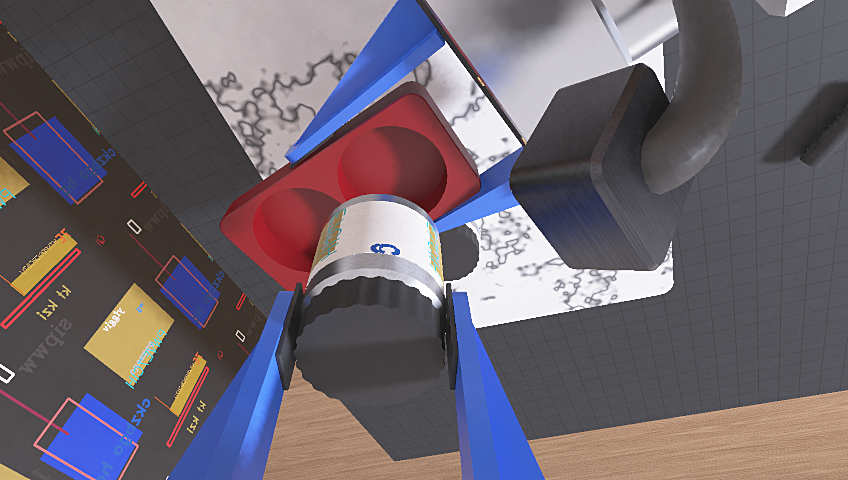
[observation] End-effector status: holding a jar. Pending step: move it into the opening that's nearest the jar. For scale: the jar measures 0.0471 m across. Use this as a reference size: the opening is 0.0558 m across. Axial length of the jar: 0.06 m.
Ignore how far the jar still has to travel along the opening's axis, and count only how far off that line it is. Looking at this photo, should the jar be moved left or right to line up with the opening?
It should be moved right.
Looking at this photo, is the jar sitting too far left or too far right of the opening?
It's sitting too far left.
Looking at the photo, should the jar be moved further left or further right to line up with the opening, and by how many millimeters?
Further right, 2.8 mm
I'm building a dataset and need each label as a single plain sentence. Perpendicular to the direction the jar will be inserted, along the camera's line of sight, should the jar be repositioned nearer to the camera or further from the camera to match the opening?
It should be repositioned further from the camera.
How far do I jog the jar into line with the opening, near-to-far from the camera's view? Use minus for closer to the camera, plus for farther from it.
+2.9 mm
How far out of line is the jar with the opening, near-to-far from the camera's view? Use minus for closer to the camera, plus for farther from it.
-2.9 mm
